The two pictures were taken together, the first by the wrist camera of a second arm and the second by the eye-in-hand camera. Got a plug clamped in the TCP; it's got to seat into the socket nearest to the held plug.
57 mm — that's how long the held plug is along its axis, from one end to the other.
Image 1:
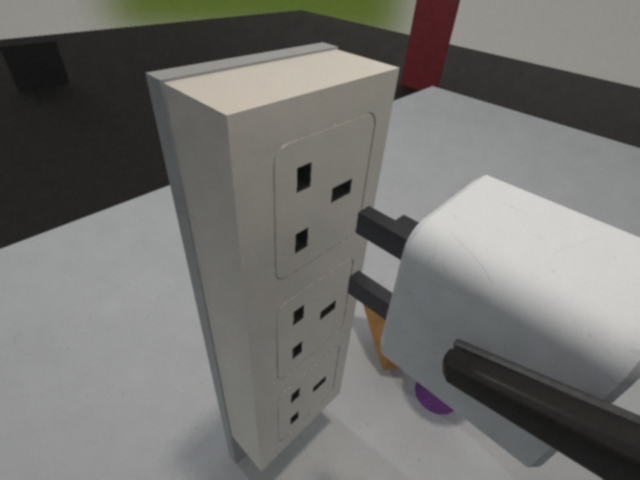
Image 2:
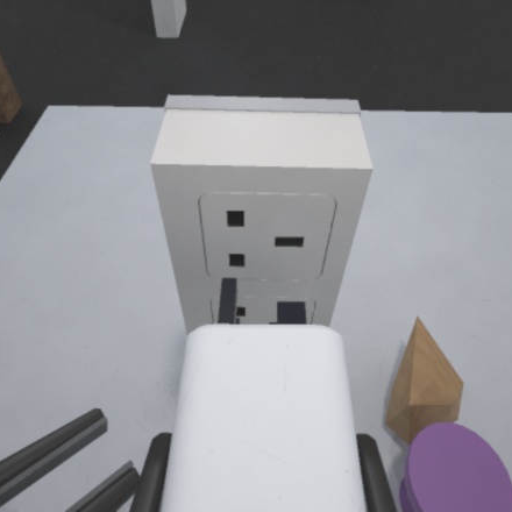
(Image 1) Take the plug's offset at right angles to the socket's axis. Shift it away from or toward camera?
Toward
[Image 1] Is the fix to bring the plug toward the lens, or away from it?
Toward the lens, 1 mm.
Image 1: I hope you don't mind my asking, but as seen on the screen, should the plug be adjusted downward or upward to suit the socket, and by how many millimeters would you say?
Upward, 2 mm
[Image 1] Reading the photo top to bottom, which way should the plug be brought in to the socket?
Toward the top
